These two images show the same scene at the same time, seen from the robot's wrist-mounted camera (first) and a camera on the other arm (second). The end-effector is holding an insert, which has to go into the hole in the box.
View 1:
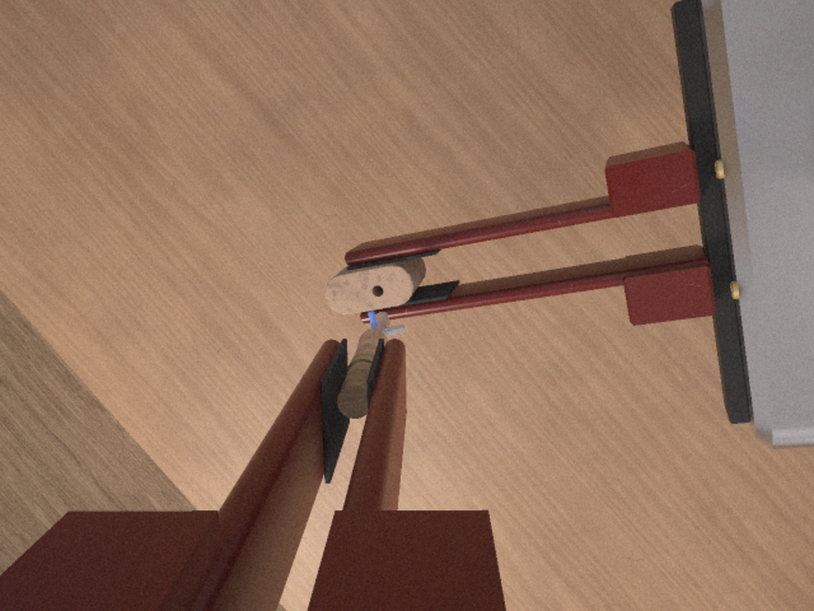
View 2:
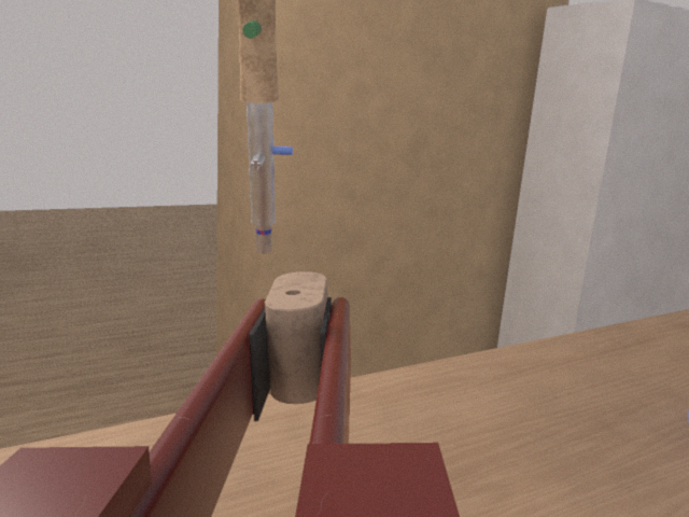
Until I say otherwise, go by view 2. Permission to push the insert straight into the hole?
No. Tilt the insert's rear end 11° to the far side, pivoting on its tip. Shift the insert 6 mm right and 2 mm to the far side. Then guide it straight in.

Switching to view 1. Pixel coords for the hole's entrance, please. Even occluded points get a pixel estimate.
(377,291)

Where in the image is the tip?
(382,317)

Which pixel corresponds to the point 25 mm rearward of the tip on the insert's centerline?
(376,335)

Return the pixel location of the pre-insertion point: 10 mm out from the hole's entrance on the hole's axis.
(369,299)

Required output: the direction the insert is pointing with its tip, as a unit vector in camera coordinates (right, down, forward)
[0.03, -0.19, 0.98]

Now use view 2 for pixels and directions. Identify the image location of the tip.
(264,250)

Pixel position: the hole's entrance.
(293,292)

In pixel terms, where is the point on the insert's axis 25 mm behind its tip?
(261,145)

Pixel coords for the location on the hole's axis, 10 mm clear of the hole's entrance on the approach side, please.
(291,252)

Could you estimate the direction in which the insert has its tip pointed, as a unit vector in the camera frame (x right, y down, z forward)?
[-0.03, 0.90, 0.44]

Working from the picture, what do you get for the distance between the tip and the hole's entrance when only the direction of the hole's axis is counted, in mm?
11

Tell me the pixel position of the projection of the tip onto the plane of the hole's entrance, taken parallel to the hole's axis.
(267,297)

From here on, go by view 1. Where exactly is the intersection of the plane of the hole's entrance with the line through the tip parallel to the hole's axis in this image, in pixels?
(390,306)

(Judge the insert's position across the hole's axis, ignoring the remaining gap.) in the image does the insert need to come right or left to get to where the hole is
left

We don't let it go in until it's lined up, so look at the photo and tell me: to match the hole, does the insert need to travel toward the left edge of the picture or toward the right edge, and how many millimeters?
Toward the left edge, 4 mm
